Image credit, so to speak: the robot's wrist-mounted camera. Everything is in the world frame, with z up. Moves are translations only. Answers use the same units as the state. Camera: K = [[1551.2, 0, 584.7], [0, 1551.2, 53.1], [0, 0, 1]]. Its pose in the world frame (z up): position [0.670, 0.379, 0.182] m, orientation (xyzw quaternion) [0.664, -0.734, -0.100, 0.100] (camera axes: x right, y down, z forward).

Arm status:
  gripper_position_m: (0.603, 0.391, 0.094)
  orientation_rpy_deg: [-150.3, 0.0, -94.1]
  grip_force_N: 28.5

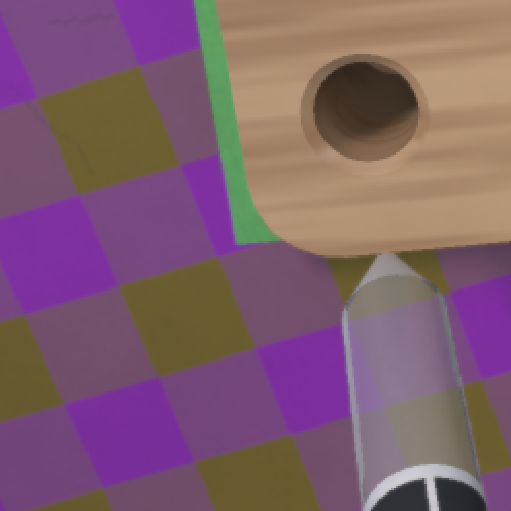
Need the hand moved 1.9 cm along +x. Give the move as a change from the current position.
(0.019, 0.000, 0.000)

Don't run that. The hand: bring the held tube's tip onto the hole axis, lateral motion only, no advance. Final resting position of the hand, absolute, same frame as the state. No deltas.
(0.616, 0.392, 0.094)
